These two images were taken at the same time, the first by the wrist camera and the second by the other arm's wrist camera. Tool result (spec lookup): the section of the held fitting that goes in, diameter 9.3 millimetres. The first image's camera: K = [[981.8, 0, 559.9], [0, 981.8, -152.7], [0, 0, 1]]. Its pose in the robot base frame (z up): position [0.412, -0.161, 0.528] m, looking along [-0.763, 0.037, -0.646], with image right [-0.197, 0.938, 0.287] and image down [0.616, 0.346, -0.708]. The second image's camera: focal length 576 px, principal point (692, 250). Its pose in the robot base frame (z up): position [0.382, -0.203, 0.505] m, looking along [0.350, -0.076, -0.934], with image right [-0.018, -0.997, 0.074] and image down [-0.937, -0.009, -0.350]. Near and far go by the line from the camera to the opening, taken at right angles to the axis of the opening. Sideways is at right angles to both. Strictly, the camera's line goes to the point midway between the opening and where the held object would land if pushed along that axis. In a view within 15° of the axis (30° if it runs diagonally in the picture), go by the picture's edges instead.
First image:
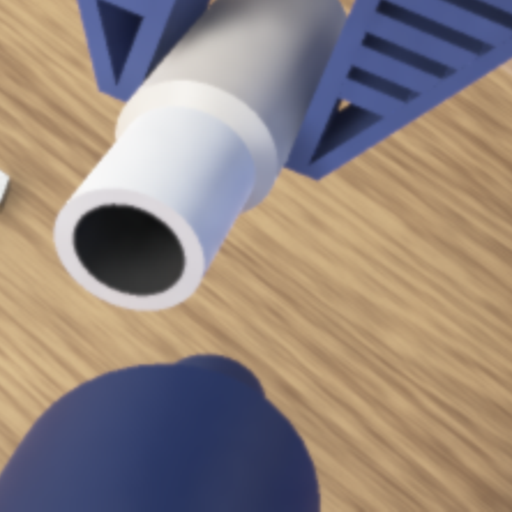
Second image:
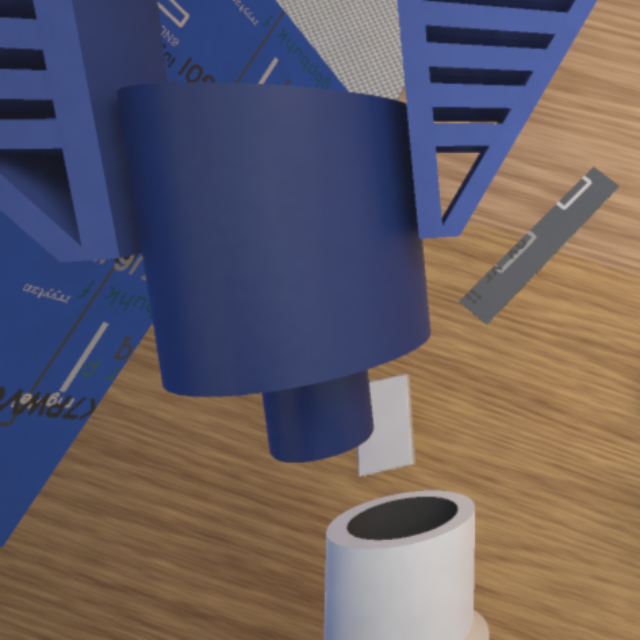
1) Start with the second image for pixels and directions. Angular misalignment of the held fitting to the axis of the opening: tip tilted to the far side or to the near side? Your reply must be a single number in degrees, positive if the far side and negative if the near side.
7

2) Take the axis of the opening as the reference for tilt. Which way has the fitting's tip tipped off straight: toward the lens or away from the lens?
Away from the lens, by 7°.

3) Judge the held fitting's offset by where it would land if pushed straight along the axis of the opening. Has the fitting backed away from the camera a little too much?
Yes

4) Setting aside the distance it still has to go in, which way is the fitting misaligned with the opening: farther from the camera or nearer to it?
Farther

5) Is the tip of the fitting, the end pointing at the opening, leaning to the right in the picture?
Yes

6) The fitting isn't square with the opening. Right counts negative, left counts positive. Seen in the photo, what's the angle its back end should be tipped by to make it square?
-6°

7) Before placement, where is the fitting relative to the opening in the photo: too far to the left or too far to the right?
It's too far to the left.

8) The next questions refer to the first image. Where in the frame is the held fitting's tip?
(210, 400)

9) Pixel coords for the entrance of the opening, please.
(128, 250)

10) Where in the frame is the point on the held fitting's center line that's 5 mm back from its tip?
(188, 452)

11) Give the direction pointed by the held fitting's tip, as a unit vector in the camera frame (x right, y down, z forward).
[-0.01, -0.23, 0.97]

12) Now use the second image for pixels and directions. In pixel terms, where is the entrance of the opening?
(404, 516)

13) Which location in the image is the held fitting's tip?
(324, 442)

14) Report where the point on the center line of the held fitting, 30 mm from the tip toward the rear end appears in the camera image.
(290, 155)

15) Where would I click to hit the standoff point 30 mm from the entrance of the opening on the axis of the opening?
(410, 205)

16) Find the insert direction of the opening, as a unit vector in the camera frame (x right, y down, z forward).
[-0.01, 1.00, -0.02]

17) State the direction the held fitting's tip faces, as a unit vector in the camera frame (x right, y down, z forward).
[0.03, 0.99, 0.13]

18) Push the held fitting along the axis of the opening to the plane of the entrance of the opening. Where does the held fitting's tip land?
(323, 493)

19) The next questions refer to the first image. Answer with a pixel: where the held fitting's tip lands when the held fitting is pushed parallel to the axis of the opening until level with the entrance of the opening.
(237, 345)

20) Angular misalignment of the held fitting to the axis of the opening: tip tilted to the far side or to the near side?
Far side
